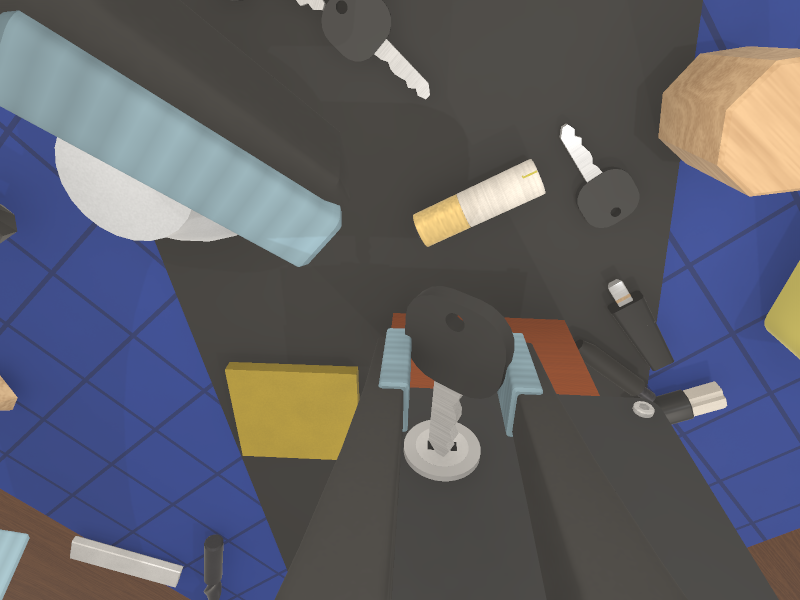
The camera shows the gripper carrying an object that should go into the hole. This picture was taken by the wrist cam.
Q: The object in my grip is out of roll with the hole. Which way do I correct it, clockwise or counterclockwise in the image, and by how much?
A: Counterclockwise, by 32°.
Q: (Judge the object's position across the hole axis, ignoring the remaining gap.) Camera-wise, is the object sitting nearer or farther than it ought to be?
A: nearer
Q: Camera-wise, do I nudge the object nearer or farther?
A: farther
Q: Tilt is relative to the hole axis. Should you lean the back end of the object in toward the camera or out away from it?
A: away
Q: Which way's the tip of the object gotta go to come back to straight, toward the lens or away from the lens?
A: Toward
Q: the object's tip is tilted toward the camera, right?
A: no
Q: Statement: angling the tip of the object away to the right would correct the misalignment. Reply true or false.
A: true
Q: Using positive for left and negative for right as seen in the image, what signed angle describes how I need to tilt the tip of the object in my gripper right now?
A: -2°
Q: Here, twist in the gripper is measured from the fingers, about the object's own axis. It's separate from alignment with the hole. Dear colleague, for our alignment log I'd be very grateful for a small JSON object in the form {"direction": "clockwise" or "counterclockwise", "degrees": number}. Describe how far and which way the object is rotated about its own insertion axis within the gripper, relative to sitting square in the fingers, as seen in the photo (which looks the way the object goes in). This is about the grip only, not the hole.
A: {"direction": "clockwise", "degrees": 32}
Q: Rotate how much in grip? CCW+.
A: +32°
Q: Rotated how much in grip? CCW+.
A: -32°
